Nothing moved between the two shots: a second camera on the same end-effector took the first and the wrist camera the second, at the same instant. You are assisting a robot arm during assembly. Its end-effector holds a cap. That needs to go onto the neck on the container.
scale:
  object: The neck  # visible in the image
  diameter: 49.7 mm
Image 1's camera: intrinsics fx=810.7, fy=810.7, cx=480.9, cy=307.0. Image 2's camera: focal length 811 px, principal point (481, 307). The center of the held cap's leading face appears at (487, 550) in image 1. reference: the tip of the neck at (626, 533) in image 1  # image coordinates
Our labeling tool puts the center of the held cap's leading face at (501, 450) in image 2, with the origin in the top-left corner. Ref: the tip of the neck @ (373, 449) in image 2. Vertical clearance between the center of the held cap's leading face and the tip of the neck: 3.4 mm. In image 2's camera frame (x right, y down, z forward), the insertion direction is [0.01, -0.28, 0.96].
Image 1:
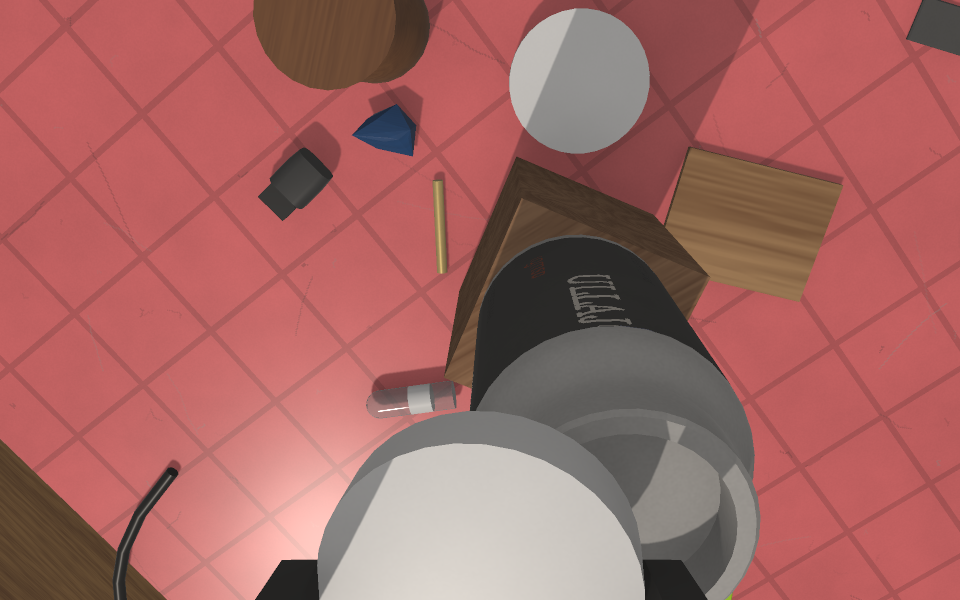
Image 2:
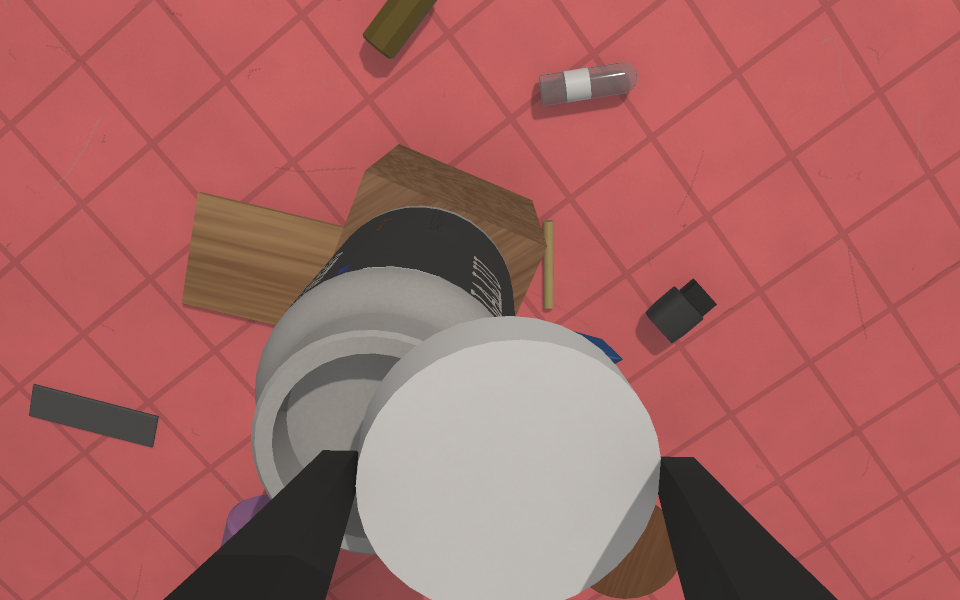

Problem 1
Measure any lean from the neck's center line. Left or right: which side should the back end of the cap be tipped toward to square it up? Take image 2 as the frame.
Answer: Left
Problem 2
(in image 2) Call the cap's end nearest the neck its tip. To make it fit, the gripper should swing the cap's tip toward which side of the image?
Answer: Right
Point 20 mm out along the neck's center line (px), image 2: (357, 500)
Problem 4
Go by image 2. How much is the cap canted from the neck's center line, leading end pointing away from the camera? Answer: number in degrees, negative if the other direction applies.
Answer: -1
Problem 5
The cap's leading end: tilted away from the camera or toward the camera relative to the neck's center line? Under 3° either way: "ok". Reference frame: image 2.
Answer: ok
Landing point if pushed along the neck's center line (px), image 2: (501, 442)
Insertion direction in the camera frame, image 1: [0.03, -0.30, 0.95]
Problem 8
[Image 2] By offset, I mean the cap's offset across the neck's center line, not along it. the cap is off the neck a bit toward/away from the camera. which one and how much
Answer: toward, 5.4 mm
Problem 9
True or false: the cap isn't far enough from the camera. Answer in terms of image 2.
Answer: True
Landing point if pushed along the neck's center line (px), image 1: (487, 540)
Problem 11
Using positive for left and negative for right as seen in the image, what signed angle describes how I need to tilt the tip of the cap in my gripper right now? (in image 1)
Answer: 6°
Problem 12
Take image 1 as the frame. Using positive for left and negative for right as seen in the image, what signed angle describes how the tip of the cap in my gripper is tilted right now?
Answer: -6°
